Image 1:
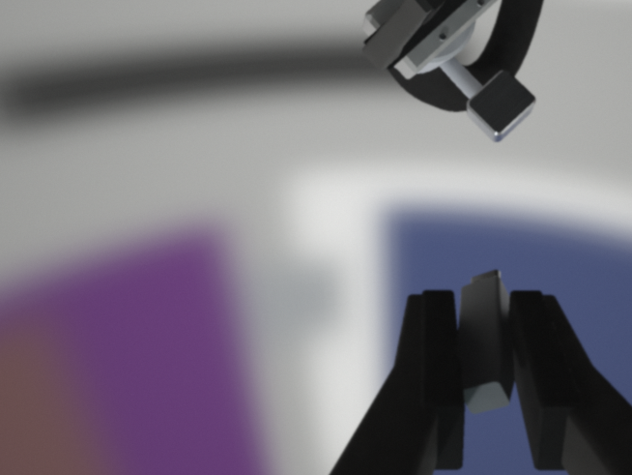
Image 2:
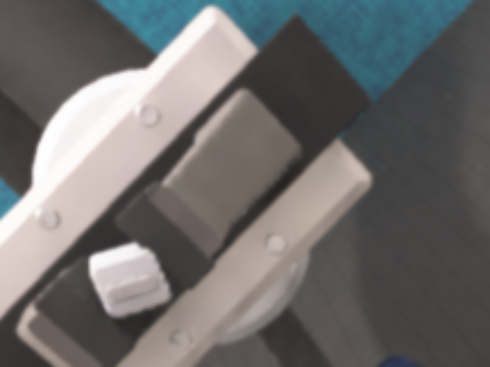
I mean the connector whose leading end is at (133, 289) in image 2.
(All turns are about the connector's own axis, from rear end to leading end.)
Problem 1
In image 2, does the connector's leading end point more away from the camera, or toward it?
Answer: toward

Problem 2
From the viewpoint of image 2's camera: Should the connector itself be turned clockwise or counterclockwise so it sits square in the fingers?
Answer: counterclockwise
